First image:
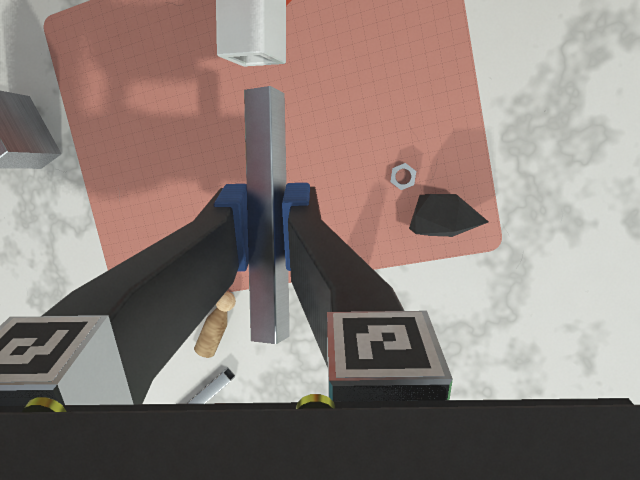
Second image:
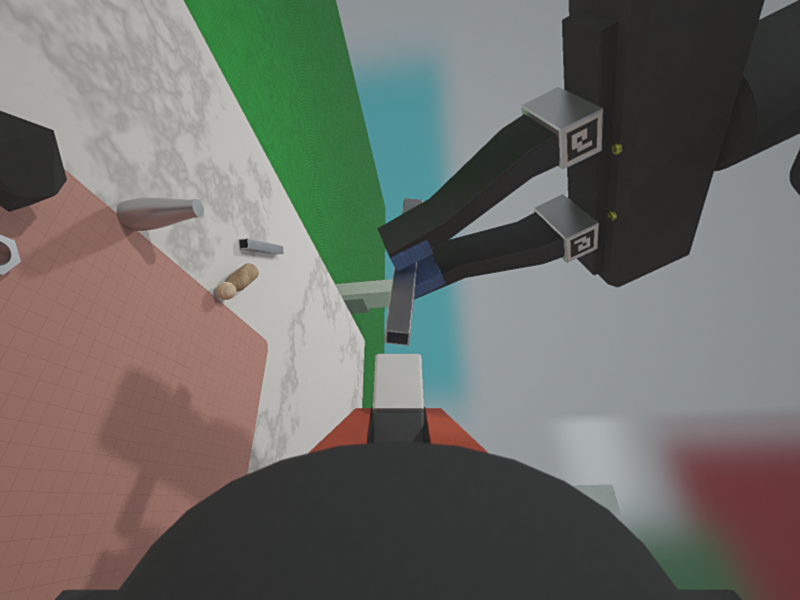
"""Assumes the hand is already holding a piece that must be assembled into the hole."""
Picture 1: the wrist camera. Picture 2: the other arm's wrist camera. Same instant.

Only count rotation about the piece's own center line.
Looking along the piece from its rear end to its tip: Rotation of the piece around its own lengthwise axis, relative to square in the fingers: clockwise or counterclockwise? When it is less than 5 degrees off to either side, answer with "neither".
counterclockwise
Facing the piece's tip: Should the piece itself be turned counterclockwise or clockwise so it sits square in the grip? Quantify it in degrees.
counterclockwise, 23 degrees
